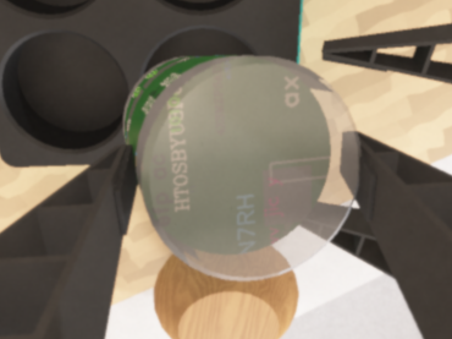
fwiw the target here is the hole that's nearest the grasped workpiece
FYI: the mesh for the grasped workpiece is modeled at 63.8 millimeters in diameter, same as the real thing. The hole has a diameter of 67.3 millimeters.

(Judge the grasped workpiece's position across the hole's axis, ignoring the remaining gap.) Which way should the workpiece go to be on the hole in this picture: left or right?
right
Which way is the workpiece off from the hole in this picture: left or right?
left
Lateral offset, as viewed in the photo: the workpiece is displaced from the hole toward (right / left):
Left
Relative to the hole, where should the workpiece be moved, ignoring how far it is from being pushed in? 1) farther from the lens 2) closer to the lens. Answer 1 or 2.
2
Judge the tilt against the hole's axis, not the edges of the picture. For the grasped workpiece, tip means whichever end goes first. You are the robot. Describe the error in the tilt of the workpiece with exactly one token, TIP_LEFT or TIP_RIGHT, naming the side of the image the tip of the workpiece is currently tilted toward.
TIP_LEFT
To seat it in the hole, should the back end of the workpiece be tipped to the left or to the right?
left
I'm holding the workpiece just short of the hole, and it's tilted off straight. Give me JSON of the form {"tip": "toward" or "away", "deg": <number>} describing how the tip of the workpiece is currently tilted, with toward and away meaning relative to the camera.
{"tip": "away", "deg": 15}
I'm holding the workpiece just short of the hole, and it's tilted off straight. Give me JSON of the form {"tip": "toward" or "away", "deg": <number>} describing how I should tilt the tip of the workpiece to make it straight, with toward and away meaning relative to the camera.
{"tip": "toward", "deg": 15}
